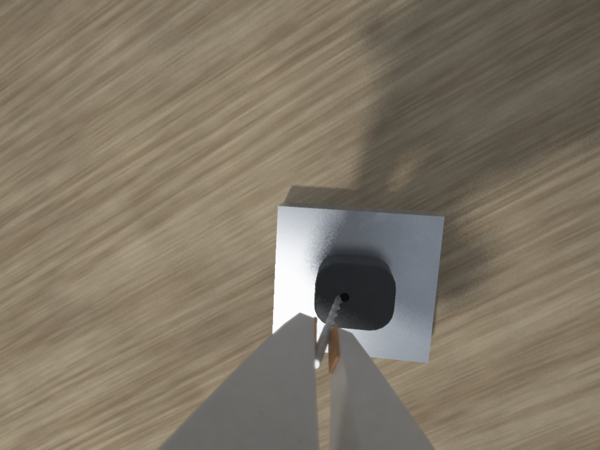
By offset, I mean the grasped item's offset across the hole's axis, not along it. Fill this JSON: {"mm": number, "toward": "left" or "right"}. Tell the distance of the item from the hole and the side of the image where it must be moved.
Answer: {"mm": 2.3, "toward": "right"}

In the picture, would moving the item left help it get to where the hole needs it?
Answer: No

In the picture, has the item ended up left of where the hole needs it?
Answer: Yes

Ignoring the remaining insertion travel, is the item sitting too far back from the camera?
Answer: Yes.

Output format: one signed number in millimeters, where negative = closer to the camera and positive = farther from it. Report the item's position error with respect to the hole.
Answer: 0.9

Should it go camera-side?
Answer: Yes.

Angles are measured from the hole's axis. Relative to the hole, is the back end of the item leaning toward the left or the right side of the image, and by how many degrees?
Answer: Toward the left side, 5.2 degrees

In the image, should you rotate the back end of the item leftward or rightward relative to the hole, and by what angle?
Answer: Rightward, 5.2°

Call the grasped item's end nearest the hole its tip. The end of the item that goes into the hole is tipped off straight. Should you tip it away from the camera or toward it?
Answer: toward

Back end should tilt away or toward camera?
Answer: away

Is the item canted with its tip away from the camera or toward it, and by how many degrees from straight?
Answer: Tip away from the camera, 2.4°
